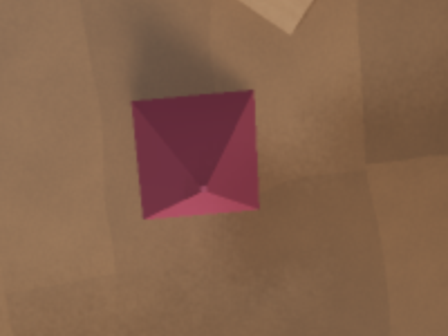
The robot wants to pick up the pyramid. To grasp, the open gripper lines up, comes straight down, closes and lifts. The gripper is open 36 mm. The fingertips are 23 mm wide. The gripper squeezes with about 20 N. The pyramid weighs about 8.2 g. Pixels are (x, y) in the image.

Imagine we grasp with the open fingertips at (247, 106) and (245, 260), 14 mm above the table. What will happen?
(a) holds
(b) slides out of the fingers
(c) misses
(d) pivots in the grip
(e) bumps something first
a
